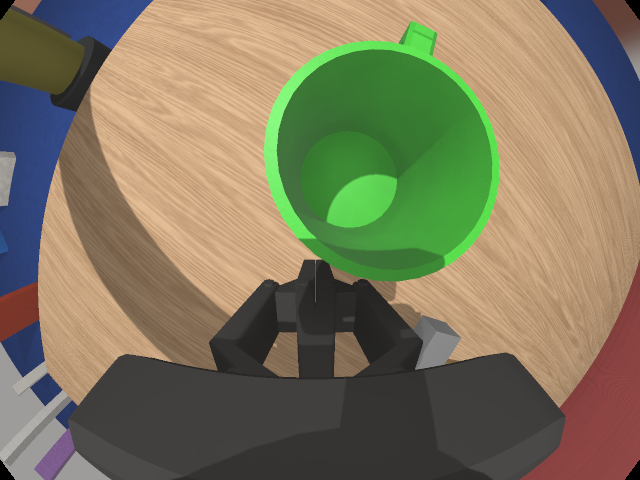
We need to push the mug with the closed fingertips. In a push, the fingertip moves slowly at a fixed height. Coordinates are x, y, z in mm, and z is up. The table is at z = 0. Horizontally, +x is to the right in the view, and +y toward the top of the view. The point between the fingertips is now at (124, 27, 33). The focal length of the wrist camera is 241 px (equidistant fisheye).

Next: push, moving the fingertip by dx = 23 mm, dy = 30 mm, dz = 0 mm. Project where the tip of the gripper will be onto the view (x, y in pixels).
(356, 224)

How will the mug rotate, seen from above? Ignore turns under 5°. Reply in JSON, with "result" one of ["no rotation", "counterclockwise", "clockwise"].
{"result": "counterclockwise"}
